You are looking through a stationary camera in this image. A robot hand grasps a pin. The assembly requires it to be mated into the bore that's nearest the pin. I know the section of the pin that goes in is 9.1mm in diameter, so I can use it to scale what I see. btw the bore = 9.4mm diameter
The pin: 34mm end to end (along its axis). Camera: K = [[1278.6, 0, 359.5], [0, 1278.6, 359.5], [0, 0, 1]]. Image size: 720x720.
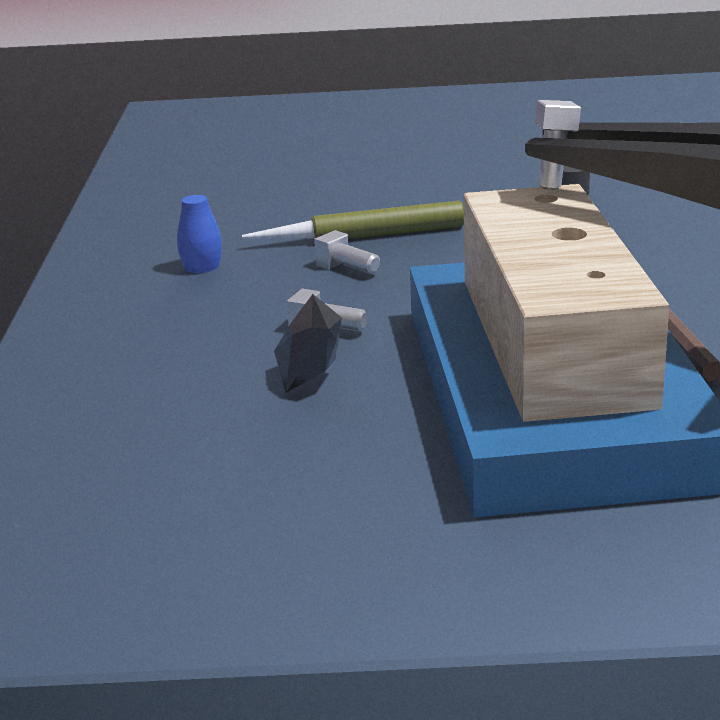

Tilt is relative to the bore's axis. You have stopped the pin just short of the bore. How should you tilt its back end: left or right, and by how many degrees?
Left, 5°
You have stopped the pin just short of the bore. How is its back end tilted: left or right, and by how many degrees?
Right, 5°
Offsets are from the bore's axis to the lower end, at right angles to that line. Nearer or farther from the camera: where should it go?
nearer
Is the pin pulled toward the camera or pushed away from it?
pushed
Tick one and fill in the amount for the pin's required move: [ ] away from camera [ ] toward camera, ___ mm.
Toward camera, 3.0 mm
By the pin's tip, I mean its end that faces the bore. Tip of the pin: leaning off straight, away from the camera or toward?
Toward
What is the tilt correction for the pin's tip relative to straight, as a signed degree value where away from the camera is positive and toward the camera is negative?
+8°
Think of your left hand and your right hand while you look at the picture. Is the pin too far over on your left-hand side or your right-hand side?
It's too far over on the right-hand side.
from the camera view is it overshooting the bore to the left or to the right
to the right
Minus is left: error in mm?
1.2 mm
